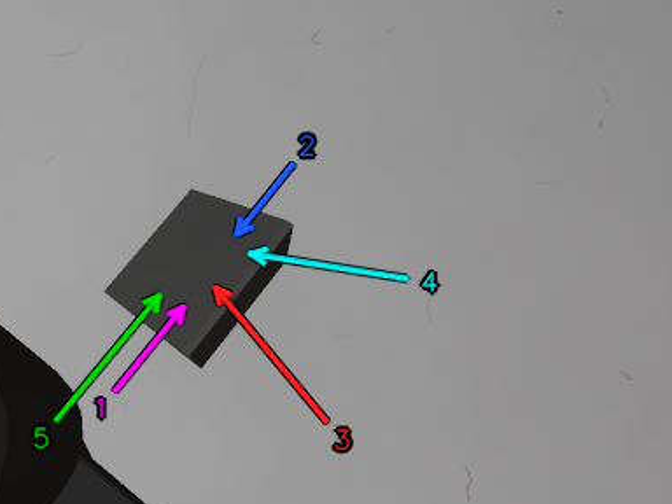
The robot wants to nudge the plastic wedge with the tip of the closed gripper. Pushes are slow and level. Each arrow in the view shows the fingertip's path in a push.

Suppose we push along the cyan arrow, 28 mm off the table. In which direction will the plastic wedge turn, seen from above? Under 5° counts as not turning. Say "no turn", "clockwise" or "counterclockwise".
counterclockwise
